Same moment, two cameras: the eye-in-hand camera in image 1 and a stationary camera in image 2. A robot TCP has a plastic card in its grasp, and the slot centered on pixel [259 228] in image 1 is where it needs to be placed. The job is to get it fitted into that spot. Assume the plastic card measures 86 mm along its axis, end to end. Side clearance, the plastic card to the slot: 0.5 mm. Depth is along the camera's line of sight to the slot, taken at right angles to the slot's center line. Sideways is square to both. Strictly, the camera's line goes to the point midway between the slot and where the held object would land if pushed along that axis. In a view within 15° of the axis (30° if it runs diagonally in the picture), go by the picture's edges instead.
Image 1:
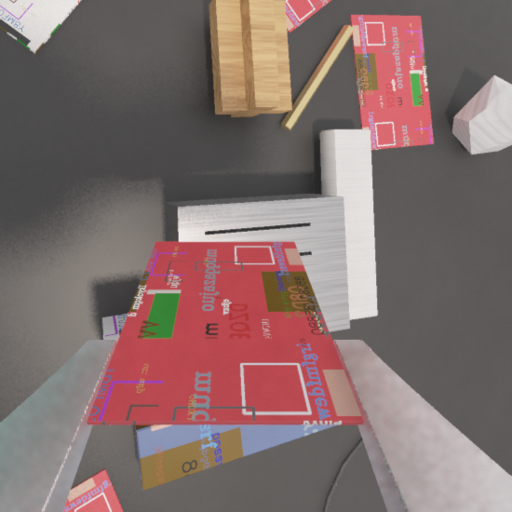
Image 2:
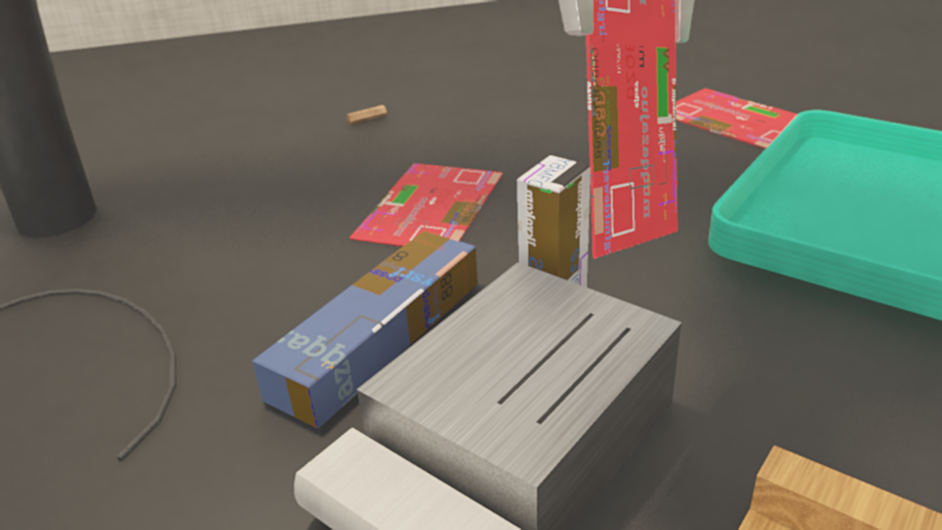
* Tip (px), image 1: (225, 242)
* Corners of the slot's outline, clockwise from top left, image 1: (205, 231), (309, 222), (309, 226), (206, 235)
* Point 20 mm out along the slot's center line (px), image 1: (276, 234)
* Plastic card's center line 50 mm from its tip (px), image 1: (225, 316)
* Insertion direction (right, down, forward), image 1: [-0.30, 0.04, 0.95]
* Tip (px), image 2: (638, 243)
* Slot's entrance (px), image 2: (586, 372)
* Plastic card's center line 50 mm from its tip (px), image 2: (635, 80)
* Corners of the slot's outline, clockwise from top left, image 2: (626, 327), (630, 329), (541, 423), (536, 421)
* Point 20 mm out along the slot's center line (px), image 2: (588, 321)
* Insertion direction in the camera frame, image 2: [0.05, 0.84, 0.55]
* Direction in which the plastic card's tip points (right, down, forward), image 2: [0.06, 0.98, 0.18]
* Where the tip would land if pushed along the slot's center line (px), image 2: (632, 328)
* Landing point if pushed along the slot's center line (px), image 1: (203, 231)
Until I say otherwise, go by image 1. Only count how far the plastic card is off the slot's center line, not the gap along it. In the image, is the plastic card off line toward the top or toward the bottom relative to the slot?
Toward the bottom
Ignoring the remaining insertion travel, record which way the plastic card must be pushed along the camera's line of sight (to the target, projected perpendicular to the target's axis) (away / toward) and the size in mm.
Away, 26 mm
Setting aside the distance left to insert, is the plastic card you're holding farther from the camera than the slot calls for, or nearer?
Nearer
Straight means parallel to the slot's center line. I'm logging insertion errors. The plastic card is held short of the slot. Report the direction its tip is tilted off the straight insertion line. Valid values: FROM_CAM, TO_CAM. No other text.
FROM_CAM
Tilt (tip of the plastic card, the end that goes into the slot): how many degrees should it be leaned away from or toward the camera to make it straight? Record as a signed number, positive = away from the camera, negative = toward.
-11°
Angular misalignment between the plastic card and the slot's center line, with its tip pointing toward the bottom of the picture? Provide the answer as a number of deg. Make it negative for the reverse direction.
-20
